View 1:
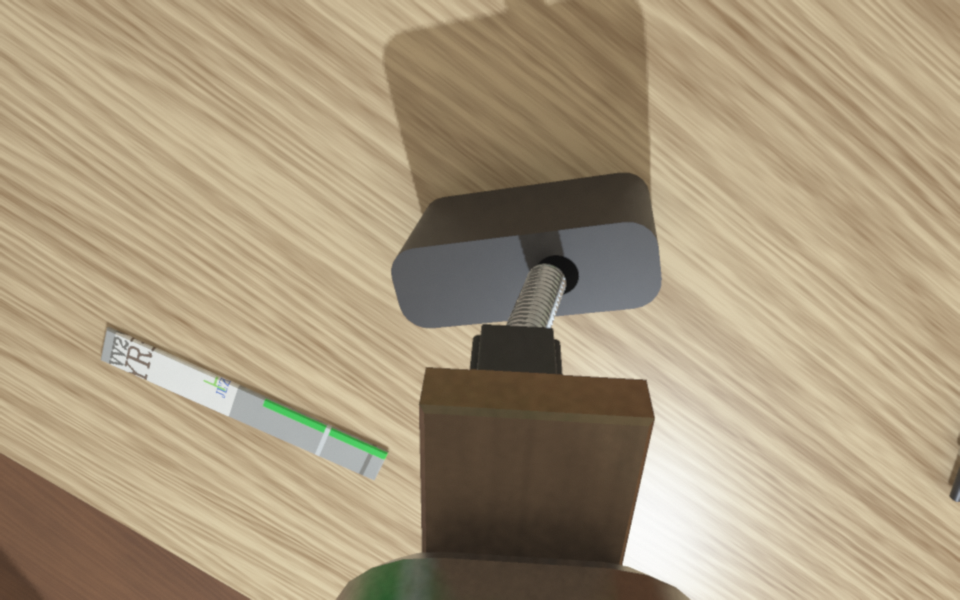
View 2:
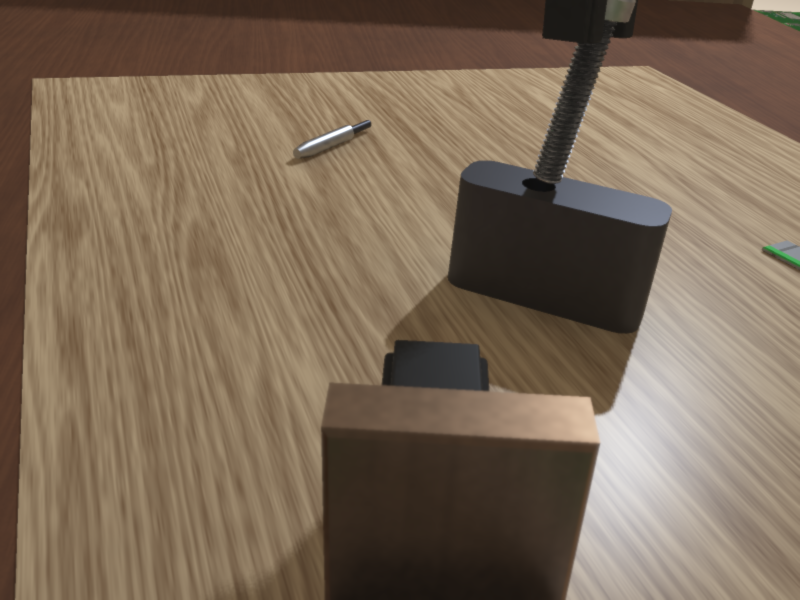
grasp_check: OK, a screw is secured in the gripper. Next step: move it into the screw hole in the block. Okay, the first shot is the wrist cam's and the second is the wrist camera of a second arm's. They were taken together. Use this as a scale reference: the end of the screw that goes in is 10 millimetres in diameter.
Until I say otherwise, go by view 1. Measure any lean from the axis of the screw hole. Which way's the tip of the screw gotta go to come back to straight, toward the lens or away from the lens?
Away
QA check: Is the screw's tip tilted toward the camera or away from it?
The tip is tilted 5.3° toward the camera.
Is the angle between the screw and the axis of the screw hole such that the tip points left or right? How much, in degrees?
Right, 6.5°
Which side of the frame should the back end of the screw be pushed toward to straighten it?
Right
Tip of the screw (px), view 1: [546, 280]
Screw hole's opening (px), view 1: [556, 275]
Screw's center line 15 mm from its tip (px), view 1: [534, 312]
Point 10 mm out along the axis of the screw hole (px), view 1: [554, 293]
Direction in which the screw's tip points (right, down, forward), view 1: [0.26, -0.52, 0.81]
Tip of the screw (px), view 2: [546, 177]
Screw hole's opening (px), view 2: [538, 184]
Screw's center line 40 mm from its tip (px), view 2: [588, 57]
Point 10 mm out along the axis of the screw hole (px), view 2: [543, 156]
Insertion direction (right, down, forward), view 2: [-0.08, 0.85, 0.52]
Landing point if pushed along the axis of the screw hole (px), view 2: [545, 186]
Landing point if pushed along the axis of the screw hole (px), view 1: [547, 274]
